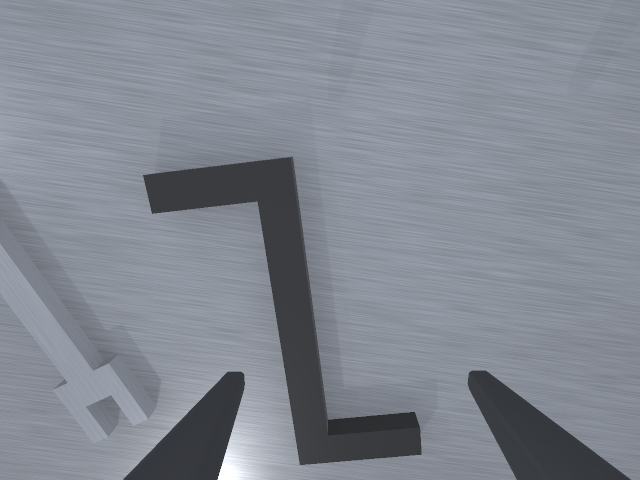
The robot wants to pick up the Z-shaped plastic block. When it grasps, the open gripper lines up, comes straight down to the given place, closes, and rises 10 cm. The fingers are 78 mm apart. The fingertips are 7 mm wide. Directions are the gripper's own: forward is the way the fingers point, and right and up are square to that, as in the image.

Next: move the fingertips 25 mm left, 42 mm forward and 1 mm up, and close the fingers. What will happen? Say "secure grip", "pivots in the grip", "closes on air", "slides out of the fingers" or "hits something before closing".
secure grip

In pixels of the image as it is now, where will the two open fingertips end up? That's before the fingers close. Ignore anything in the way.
[209, 321] and [378, 320]

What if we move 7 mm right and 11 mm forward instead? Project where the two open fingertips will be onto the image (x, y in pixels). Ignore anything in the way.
[269, 361] and [476, 360]

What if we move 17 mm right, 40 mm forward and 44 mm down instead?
[302, 409] and [464, 408]

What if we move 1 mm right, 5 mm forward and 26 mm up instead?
[245, 304] and [472, 302]
